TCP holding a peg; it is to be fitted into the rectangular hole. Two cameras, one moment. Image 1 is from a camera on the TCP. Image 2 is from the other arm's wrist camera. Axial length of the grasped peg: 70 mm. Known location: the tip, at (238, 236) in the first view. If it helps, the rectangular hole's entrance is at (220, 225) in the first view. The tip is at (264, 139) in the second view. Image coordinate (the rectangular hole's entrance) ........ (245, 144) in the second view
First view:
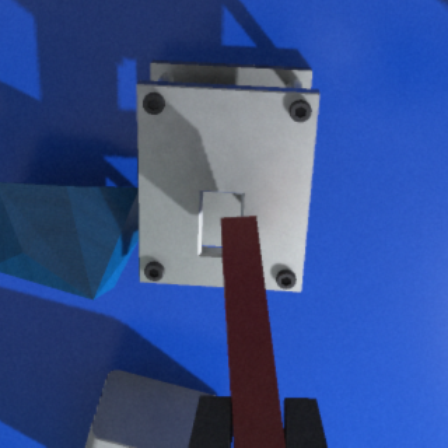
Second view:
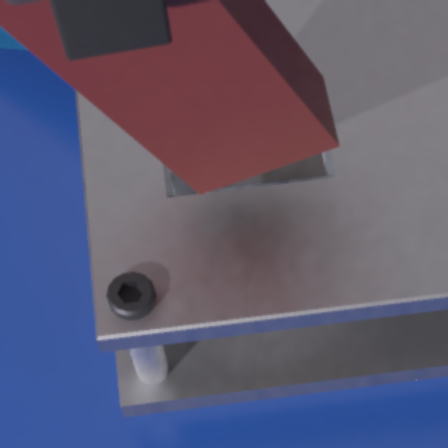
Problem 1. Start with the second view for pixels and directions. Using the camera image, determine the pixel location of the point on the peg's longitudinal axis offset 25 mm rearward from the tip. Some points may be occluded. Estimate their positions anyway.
(192, 64)

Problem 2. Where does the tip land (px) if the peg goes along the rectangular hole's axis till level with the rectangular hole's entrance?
(267, 177)

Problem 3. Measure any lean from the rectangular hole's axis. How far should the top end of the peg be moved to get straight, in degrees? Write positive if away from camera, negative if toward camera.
+8°

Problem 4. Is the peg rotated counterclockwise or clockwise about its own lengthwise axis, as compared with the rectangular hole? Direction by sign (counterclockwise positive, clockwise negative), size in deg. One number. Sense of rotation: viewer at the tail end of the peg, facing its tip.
+3

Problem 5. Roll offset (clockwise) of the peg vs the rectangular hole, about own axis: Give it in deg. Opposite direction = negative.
-3

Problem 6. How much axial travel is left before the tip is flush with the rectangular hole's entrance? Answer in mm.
10.3 mm

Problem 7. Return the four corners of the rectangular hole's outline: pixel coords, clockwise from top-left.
(164, 117), (316, 99), (327, 172), (172, 190)

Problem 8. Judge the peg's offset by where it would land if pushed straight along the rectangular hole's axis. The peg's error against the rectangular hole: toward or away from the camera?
Toward

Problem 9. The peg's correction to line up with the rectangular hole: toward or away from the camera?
Away

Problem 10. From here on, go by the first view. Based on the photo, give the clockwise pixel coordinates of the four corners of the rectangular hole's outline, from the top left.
(202, 193), (241, 195), (238, 256), (200, 254)

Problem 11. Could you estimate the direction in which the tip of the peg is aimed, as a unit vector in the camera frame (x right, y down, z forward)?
[-0.06, -0.62, 0.78]

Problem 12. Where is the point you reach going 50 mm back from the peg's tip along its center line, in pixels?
(253, 401)

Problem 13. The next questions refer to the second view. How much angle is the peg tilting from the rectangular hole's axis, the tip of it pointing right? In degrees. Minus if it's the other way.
+19

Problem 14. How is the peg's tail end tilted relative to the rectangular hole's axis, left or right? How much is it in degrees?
Left, 19°

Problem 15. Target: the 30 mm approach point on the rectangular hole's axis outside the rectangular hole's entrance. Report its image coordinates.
(233, 17)

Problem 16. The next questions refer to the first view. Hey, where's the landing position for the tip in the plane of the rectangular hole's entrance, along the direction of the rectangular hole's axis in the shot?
(239, 219)

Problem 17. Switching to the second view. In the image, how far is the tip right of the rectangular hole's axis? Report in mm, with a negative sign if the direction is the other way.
+2.7

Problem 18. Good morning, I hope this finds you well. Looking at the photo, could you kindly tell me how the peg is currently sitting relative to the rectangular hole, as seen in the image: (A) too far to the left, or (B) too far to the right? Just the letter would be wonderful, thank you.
B

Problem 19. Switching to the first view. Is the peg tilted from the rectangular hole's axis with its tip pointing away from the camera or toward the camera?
Toward
